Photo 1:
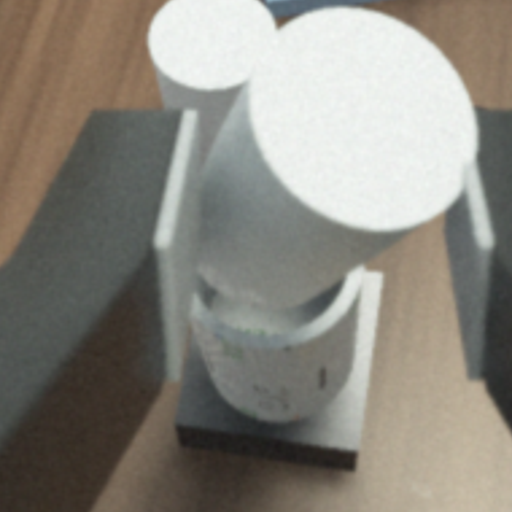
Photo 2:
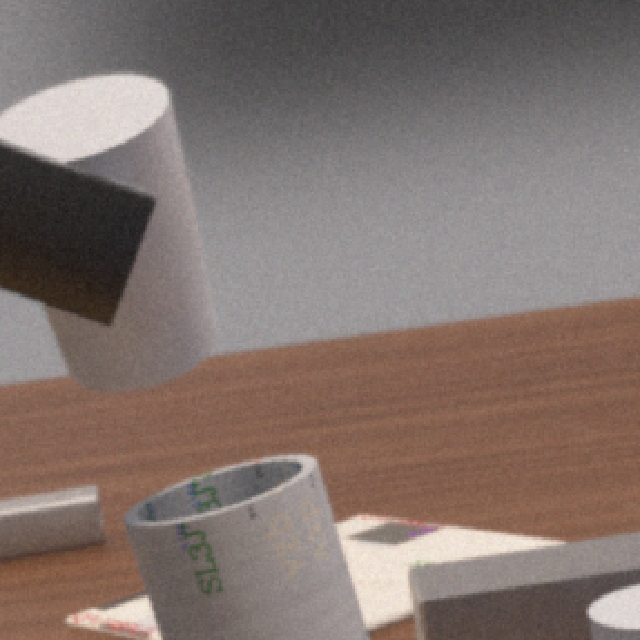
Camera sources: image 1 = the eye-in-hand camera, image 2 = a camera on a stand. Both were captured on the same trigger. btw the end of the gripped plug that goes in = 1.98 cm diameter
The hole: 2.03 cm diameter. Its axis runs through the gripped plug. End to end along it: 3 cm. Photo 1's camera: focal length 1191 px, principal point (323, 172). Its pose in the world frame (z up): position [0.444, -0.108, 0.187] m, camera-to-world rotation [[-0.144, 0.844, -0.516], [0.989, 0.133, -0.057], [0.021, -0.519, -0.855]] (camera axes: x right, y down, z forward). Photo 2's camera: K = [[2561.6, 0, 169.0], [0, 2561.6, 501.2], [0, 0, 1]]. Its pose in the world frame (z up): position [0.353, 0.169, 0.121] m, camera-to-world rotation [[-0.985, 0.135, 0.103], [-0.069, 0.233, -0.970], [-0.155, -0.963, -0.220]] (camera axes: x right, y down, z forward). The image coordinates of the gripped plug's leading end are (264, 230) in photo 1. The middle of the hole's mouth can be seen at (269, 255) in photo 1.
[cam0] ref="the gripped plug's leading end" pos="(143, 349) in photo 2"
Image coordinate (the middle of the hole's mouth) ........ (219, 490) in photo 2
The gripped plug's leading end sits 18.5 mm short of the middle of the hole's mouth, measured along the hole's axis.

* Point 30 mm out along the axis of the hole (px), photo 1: (256, 156)
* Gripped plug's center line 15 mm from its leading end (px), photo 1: (310, 178)
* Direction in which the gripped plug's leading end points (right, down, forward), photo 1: [-0.34, 0.38, 0.86]
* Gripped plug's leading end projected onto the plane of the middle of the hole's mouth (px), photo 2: (190, 500)
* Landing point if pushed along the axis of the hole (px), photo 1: (271, 283)

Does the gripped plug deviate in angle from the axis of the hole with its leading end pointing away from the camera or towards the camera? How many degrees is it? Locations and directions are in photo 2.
20° away

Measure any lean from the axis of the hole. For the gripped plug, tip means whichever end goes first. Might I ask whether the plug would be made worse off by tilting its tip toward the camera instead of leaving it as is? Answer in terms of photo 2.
No

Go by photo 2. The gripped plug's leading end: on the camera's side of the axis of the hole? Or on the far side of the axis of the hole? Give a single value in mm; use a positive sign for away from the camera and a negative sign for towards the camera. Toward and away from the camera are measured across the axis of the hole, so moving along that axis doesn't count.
-0.4

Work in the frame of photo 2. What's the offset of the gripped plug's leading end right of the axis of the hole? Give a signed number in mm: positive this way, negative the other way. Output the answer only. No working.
-3.7

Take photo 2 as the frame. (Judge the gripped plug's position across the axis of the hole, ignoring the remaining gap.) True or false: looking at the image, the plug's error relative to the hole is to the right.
False

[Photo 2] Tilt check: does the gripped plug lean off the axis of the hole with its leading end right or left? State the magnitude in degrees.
1° left
